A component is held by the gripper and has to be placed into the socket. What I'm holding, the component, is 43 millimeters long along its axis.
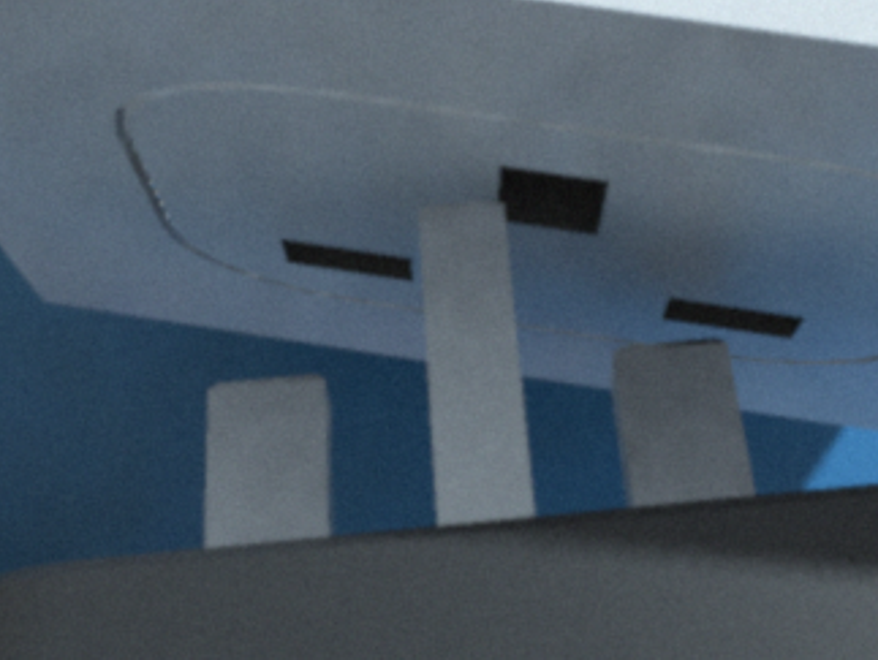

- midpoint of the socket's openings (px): x=544, y=243
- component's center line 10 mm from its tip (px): x=482, y=508
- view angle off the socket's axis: 75°
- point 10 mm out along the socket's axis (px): x=520, y=451
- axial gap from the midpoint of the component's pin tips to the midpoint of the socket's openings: 3.4 mm
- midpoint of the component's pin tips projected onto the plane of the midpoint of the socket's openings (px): x=474, y=232
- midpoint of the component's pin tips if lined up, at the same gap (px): x=536, y=311
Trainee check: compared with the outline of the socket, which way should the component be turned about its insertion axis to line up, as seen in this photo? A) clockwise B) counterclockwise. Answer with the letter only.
A
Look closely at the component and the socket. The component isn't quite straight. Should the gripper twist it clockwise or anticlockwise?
clockwise
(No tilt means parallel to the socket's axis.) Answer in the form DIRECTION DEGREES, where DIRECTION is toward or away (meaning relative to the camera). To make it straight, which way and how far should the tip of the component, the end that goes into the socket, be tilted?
toward 10
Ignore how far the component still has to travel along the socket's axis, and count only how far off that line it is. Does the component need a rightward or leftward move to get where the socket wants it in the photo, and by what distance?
Rightward, 3.7 mm
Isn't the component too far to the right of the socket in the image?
No
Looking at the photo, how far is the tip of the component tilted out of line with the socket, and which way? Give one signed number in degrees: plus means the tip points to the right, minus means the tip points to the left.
-13°
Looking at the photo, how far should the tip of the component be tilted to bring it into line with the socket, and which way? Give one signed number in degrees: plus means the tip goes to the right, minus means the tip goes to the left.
13°
